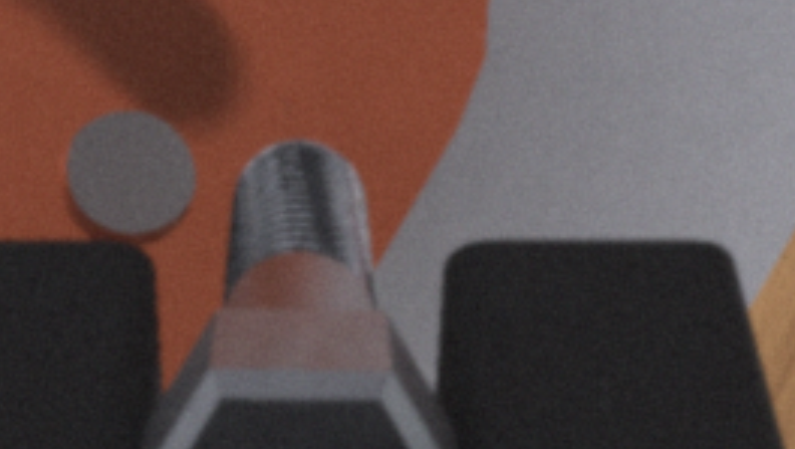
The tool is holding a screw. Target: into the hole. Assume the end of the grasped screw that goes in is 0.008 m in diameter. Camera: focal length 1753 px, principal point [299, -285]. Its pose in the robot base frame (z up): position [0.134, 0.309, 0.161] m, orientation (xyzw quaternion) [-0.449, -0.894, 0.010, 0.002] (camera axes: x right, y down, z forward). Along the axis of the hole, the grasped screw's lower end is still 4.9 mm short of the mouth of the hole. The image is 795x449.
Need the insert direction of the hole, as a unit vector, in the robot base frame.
[0.00, 0.00, -1.00]
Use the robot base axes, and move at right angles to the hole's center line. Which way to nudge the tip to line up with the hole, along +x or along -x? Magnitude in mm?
+x, 6.4 mm
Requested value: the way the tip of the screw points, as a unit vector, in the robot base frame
[-0.08, -0.07, -0.99]
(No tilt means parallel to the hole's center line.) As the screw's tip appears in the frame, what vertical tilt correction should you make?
Tip tilted down
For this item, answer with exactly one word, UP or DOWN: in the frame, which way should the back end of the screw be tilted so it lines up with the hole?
UP
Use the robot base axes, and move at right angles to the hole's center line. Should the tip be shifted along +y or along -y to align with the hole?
-y
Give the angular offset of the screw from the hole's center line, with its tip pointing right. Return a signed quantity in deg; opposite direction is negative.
0
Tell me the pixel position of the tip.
[299, 200]
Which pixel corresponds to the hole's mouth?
[127, 179]
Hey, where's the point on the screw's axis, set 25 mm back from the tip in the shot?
[299, 399]
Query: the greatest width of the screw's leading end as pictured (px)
128 px
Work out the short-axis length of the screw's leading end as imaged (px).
124 px
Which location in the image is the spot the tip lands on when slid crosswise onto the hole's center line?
[119, 199]
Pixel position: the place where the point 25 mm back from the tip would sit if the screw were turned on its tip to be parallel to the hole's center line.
[296, 341]
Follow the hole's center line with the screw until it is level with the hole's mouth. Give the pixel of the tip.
[299, 180]
